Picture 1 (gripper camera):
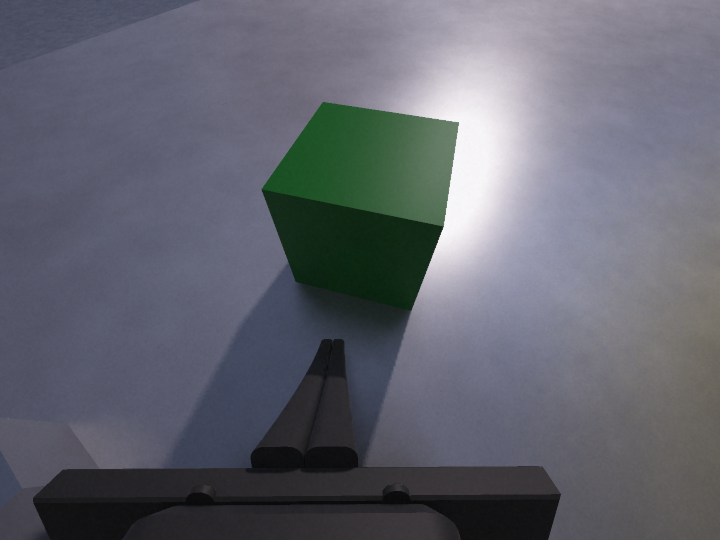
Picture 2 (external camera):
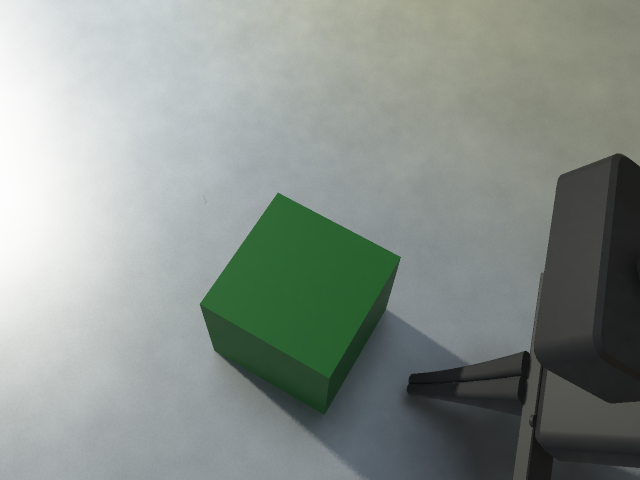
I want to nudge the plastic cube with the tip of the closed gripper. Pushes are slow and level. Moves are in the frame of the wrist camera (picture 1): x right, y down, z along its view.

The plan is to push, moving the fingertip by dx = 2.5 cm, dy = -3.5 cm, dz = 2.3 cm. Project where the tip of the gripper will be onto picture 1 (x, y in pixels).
(388, 260)

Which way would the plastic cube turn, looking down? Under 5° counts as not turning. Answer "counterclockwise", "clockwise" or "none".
counterclockwise
